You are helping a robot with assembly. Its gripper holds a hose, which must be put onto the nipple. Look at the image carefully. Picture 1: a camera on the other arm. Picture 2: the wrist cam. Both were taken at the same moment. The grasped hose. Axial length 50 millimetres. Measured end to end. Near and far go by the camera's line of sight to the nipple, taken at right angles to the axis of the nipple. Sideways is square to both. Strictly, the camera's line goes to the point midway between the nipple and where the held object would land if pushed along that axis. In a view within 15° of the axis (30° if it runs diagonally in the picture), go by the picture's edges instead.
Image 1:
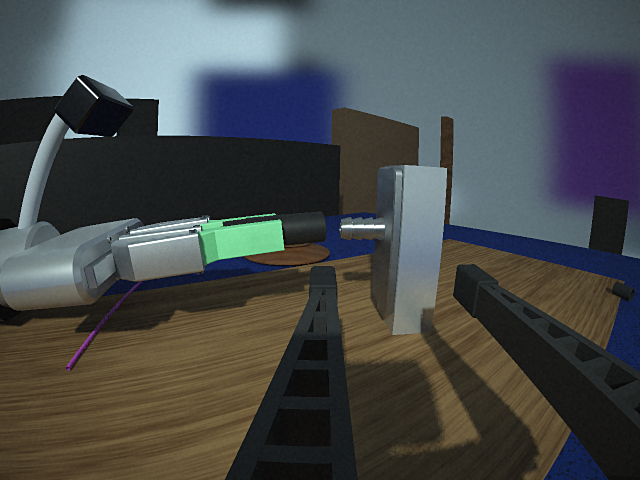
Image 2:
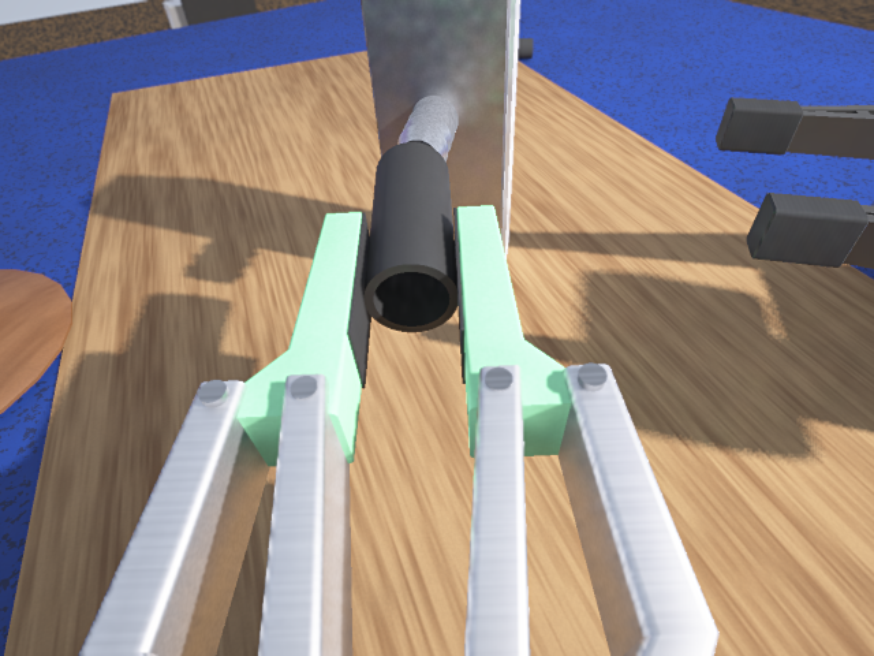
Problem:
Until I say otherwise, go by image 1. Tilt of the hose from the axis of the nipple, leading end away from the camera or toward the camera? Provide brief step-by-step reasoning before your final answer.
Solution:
If it were straight, the hose would be seen about 86° from end-on
It's seen about 76° from end-on
Its back end leans 86 - 76 = 10° toward the camera, so its leading end points away from the camera
So: Away
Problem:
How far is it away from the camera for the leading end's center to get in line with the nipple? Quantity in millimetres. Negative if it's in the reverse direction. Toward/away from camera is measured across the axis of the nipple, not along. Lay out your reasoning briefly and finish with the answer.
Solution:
Image 1: leading end at x=322, y=226, nipple at x=340, y=228
Image 2: leading end at x=412, y=175, nipple at x=418, y=159
Let g be the gap along the axis, d the offset away from image 1's camera, and s the offset downward in image 1
s ≈ -1.2 mm
In image 1 it looks 12.0 mm out along the axis: 0.99 g + 0.13 d = 12.0
In image 2 it looks 0.1 mm across the axis (right is positive): -0.82 d + 0.57 s = 0.1
Solving: g = 12.2 mm, d = -1.0 mm
So: 1.0
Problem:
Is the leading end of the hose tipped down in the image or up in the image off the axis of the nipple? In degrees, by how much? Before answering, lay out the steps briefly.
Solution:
Leading end at x=322, y=226
20 mm back along its center line: x=292, y=229
If it were straight, that would be at x=292, y=226
The difference has a component of 2.8 px down in the image
At about 1.51 px/mm, that's 2.8 / 1.51 = 1.9 mm
Its back end leans asin(1.9 / 20) = 5° that way, so its leading end points up in the image
So: Up, 5°
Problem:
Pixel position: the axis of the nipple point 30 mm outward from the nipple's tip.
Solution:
x=295, y=228
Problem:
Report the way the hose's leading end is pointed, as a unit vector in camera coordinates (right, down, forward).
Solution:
[0.97, -0.10, 0.24]
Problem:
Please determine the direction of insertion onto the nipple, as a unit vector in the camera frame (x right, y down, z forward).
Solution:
[1.00, 0.00, 0.06]
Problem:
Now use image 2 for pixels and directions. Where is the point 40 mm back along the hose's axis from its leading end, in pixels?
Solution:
x=411, y=270
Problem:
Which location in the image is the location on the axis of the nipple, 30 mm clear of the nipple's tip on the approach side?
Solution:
x=396, y=213
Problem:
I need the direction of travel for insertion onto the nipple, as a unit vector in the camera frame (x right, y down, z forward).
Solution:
[0.16, -0.68, 0.71]
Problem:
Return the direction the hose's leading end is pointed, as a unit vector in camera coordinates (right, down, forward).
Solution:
[-0.03, -0.73, 0.69]
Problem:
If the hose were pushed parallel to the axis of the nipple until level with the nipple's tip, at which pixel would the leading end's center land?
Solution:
x=420, y=155
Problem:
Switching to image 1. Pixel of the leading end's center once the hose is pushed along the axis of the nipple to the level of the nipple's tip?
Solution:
x=340, y=226
